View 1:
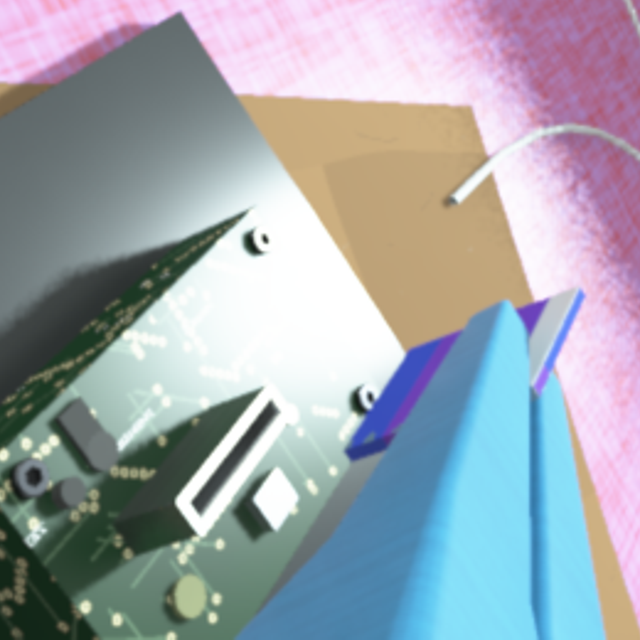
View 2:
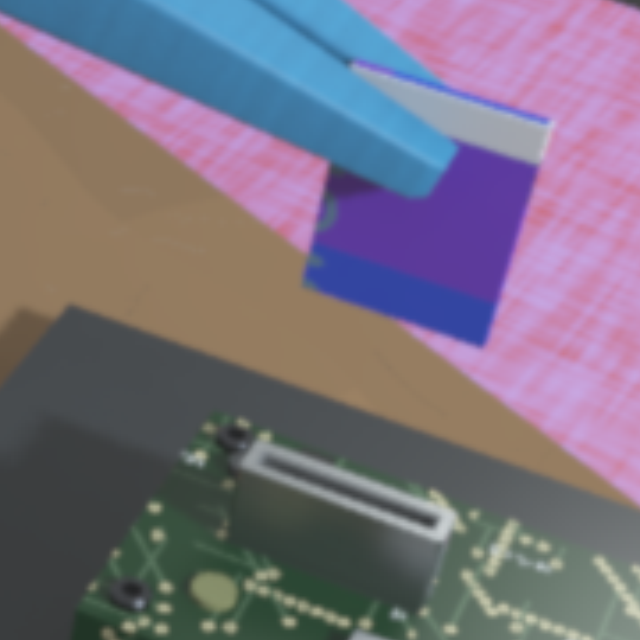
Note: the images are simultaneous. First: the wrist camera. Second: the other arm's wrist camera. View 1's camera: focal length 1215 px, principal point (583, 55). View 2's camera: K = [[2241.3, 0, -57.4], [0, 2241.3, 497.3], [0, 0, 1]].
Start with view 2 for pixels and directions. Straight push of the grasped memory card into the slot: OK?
Yes. It's lined up and straight, so push it straight in.
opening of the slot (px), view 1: (238, 454)
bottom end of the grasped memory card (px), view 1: (380, 402)
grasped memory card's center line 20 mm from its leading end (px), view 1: (490, 363)
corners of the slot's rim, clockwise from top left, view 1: (271, 399), (279, 411), (201, 516), (191, 502)
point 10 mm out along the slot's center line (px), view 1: (285, 437)
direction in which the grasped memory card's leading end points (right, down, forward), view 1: [-0.84, 0.39, 0.39]
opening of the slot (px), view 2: (347, 489)
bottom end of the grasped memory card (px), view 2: (393, 314)
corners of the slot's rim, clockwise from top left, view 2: (265, 452), (438, 516), (432, 527), (259, 462)
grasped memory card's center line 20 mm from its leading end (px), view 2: (428, 179)
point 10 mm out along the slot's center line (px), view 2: (362, 431)
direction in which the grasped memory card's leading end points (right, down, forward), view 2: [-0.08, 0.75, 0.66]
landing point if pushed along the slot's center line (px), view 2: (347, 488)
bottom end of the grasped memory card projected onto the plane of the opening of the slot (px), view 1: (237, 453)

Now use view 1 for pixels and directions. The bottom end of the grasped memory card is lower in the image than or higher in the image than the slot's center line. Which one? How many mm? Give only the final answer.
0.2 mm higher
